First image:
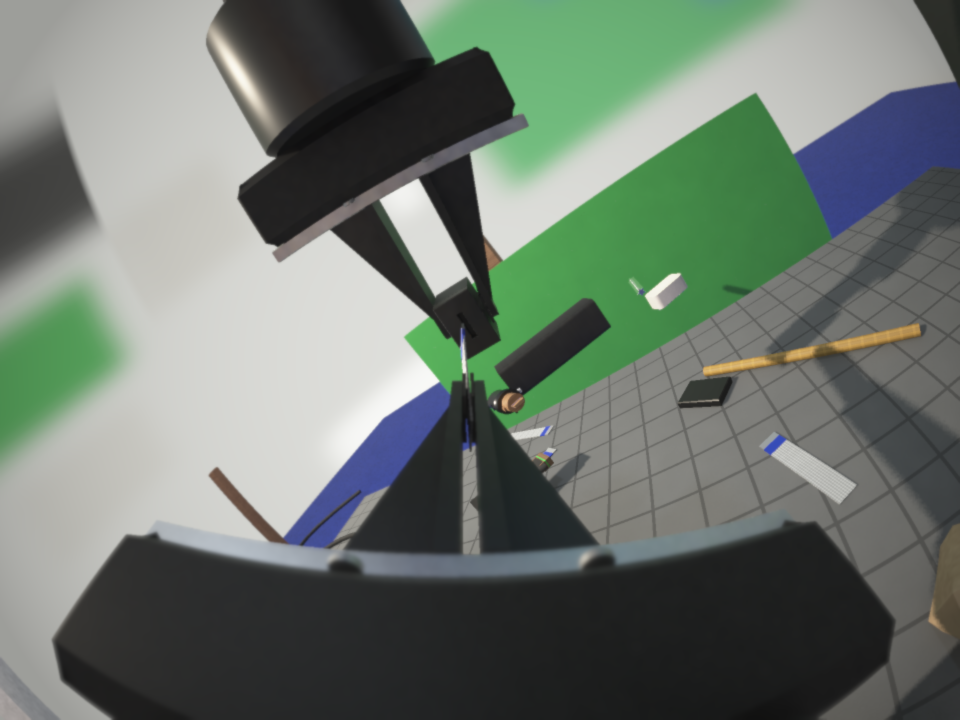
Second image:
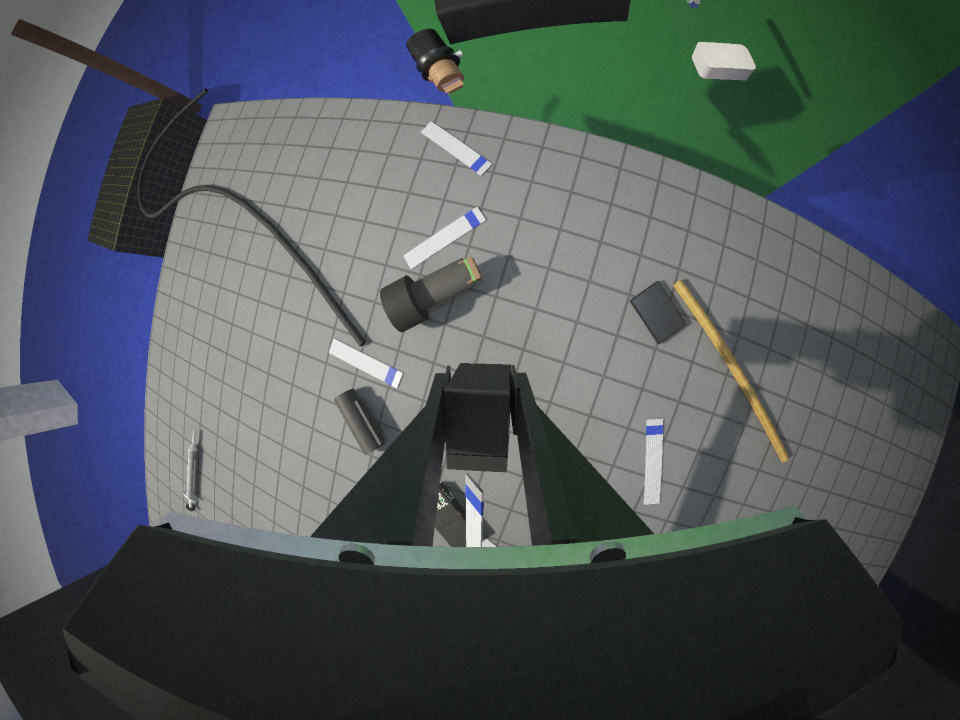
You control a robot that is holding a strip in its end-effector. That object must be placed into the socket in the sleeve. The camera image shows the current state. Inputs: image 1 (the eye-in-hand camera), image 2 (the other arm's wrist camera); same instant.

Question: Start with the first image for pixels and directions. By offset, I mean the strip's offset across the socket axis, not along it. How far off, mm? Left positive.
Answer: 2.0 mm
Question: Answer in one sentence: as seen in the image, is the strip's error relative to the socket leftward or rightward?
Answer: Its error is leftward.
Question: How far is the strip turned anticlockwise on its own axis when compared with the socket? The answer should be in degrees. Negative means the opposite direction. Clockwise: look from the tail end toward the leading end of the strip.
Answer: -34
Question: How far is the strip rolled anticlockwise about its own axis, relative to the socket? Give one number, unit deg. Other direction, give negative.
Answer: -34
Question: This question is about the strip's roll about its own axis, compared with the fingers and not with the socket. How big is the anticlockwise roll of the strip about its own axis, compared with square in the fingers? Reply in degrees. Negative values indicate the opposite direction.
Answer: -2
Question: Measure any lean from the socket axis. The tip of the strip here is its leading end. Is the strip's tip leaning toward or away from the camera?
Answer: It's leaning toward the camera.
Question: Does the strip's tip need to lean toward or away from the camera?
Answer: It needs to lean away from the camera.
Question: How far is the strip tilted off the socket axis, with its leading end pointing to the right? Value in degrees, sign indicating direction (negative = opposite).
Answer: -2
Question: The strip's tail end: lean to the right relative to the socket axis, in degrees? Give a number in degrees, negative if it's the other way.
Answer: 2
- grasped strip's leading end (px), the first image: (462, 336)
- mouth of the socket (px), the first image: (467, 325)
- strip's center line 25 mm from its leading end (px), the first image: (465, 370)
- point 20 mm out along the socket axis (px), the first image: (467, 343)
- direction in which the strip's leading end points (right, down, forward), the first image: [-0.08, -0.51, 0.86]
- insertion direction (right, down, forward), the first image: [-0.04, -0.41, 0.91]
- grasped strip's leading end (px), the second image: (474, 482)
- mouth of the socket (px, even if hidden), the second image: (481, 449)
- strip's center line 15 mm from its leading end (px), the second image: (474, 516)
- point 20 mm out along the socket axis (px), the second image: (480, 502)
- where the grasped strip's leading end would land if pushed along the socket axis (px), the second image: (474, 450)
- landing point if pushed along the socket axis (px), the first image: (462, 326)
